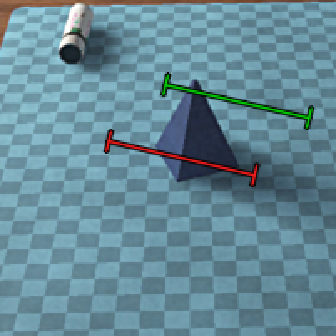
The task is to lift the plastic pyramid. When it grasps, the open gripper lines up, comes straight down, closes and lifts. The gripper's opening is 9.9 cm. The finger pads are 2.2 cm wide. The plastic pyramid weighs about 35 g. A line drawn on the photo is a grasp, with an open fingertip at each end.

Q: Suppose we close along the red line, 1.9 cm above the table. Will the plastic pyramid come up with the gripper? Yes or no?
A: No
